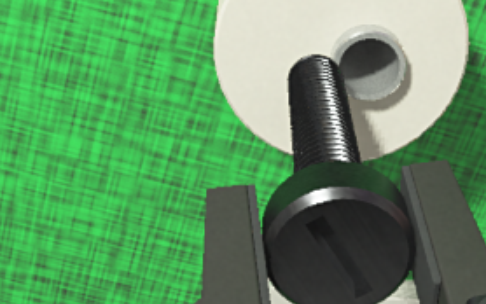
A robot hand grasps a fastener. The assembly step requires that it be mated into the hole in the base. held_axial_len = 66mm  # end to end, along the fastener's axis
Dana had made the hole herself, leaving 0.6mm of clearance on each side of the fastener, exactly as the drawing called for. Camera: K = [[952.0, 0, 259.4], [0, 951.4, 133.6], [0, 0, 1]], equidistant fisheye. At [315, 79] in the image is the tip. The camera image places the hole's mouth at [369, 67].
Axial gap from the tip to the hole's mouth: 7.3 mm
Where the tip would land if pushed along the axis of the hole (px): [313, 65]
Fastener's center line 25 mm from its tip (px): [322, 133]
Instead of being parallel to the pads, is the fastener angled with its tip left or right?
Right
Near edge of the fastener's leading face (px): [309, 54]
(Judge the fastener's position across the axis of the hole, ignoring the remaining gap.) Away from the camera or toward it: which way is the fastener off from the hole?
toward
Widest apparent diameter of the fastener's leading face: 55 px
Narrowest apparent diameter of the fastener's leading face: 50 px
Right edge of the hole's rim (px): [399, 60]
